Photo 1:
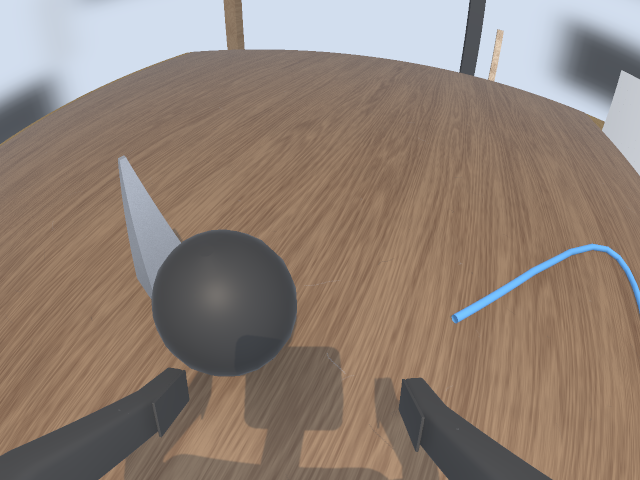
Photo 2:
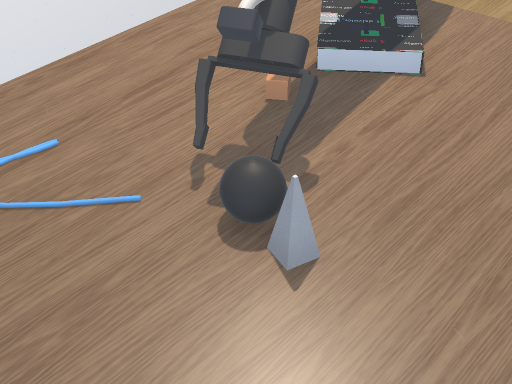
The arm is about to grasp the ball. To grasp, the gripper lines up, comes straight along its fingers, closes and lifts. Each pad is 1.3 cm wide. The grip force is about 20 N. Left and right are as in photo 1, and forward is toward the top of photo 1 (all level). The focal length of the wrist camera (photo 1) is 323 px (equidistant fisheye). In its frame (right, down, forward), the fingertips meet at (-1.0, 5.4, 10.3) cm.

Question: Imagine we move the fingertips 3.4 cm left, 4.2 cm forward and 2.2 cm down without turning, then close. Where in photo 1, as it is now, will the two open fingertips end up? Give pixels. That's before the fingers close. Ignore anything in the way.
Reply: (159, 319) and (307, 329)

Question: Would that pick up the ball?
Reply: Yes.

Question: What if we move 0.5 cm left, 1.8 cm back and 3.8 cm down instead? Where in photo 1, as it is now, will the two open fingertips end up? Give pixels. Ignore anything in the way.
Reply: (198, 449) and (373, 459)

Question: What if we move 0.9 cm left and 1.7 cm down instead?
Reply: (182, 398) and (369, 410)

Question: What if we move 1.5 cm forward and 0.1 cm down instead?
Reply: (196, 352) and (394, 359)

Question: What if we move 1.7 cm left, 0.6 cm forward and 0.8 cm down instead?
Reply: (159, 374) and (349, 389)
